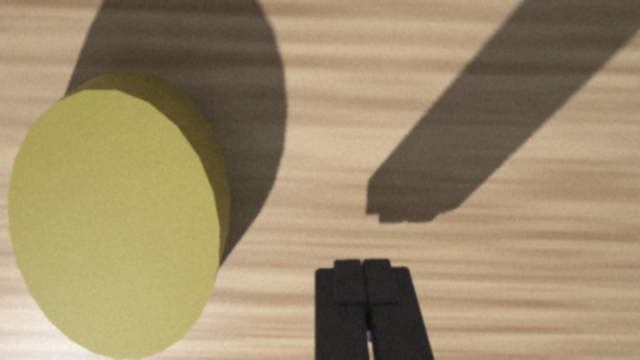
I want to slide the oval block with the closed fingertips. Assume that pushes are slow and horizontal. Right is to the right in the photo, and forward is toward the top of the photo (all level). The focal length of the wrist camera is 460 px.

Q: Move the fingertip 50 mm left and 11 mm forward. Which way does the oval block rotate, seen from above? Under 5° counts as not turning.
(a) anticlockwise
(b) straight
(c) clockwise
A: b

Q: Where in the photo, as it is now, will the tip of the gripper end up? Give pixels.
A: [162, 244]

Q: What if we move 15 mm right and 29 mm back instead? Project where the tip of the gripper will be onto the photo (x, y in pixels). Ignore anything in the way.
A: [407, 357]
